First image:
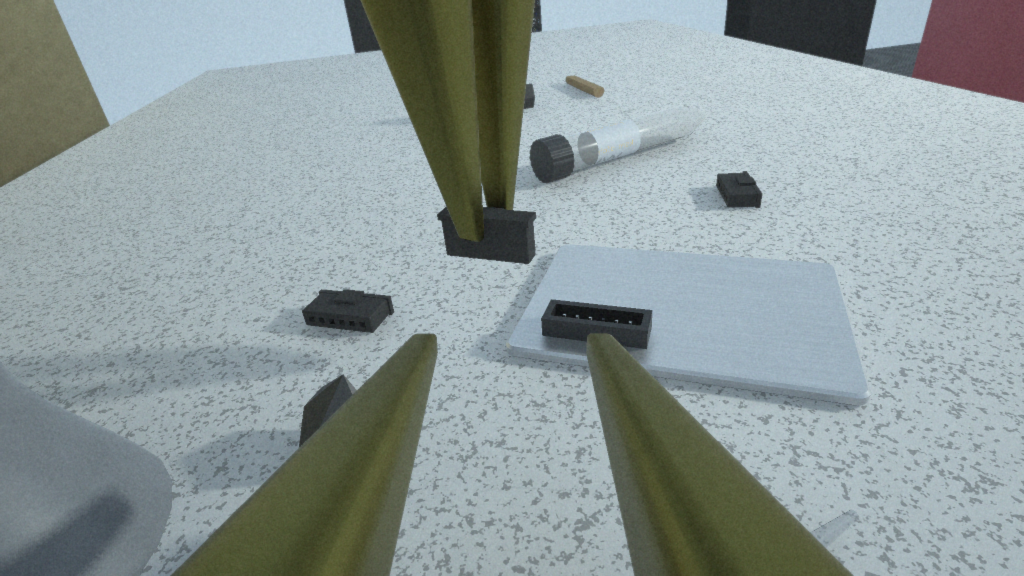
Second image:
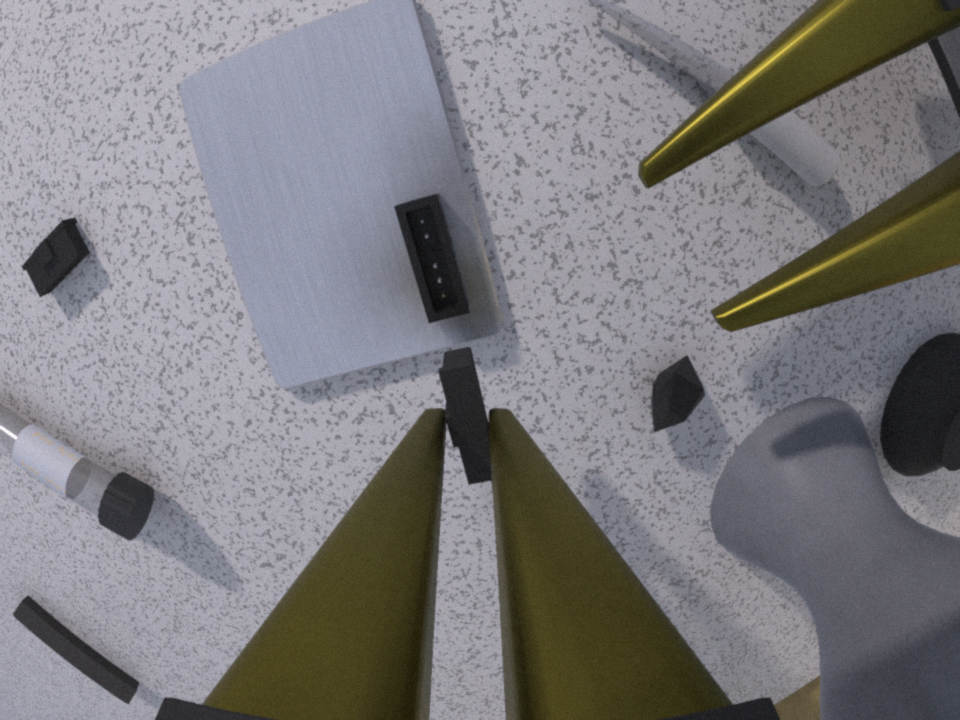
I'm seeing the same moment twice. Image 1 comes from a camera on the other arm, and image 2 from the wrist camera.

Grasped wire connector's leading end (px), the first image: (490, 255)
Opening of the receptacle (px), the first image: (596, 314)
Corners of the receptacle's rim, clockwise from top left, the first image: (555, 303), (644, 313), (641, 325), (550, 315)
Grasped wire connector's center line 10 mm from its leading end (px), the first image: (487, 226)
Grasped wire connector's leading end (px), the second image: (469, 400)
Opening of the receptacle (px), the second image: (432, 260)
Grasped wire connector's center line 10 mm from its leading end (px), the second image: (469, 419)
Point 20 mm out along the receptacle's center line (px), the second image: (426, 275)
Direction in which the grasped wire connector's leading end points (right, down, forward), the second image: [0.00, -0.37, 0.93]
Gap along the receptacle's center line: 18.8 mm
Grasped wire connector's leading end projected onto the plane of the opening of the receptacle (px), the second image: (469, 372)
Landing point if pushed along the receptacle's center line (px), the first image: (496, 305)
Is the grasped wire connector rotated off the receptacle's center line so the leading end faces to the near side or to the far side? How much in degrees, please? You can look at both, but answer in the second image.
0°
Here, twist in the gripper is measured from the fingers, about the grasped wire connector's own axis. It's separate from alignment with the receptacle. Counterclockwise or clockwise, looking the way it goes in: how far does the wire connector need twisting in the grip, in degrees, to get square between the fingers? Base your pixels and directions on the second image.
clockwise, 13 degrees
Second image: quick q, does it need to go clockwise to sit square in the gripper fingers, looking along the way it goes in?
yes
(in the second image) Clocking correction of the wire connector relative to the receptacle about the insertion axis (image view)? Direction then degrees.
CCW 2 deg
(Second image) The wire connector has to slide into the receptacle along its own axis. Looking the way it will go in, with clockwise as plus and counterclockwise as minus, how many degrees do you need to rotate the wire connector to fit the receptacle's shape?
-2°
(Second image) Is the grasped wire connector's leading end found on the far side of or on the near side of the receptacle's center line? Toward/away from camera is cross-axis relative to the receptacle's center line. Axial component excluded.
Far side
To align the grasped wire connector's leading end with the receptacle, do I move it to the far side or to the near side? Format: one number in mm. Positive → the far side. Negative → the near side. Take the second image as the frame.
-30.4
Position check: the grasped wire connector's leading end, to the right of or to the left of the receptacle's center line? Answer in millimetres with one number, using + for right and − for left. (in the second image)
13.5
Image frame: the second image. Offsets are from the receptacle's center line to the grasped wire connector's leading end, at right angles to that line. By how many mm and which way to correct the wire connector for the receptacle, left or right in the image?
13.5 mm left
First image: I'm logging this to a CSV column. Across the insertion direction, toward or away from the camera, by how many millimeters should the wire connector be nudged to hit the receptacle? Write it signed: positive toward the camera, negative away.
9.0
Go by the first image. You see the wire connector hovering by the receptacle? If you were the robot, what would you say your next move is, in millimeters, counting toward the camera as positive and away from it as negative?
+9.0 mm
